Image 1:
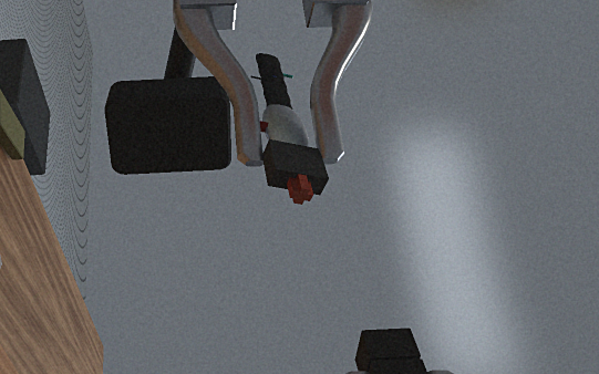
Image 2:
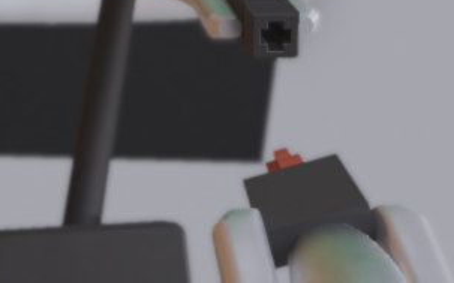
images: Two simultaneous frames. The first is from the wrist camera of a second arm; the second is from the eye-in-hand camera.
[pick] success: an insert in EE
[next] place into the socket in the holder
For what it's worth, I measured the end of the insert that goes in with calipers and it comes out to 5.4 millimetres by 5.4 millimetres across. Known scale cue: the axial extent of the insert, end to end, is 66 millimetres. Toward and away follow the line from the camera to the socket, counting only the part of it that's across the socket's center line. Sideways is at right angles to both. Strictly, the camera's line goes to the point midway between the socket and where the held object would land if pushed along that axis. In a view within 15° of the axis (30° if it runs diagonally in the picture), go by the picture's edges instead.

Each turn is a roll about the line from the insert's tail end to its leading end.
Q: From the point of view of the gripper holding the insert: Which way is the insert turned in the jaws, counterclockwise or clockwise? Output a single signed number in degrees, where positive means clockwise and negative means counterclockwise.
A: -16
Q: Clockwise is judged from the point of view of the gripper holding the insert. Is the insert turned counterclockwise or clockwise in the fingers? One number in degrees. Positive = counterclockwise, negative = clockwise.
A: 16
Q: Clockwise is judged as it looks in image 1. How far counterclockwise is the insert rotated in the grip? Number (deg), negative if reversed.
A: -16
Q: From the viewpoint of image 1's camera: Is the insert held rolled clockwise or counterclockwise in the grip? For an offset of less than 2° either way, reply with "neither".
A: Clockwise
